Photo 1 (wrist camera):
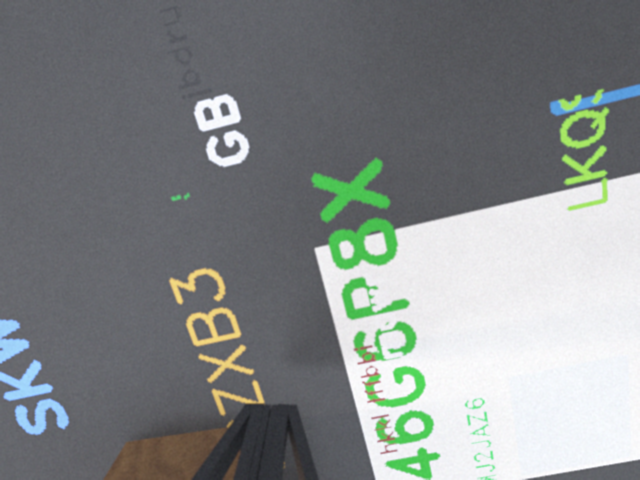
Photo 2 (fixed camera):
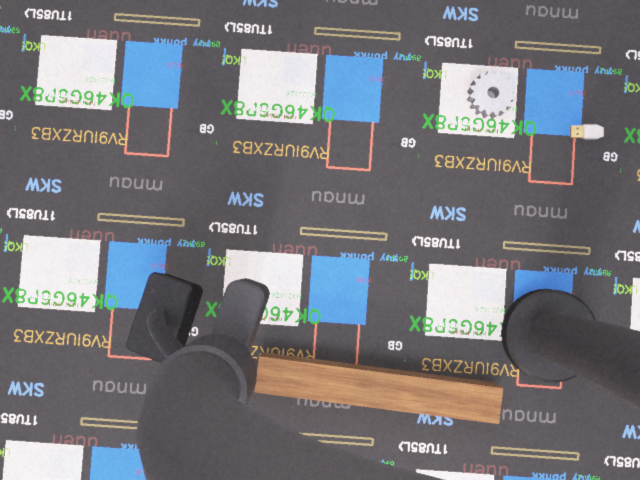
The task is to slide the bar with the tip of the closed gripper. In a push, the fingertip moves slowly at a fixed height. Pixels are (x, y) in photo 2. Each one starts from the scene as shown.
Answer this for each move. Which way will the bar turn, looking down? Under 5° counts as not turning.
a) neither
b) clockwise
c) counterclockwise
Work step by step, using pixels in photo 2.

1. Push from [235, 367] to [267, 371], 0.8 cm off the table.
Center of mass: [377, 387]
The line of the push goes through the center of mass.
That leaves almost no lever to turn it.
Answer: a

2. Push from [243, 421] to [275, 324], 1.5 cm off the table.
Center of mass: [377, 387]
Looking along the push, its line passes 11.3 cm left of the center of mass.
Pushing on the left turns it clockwise.
Answer: b
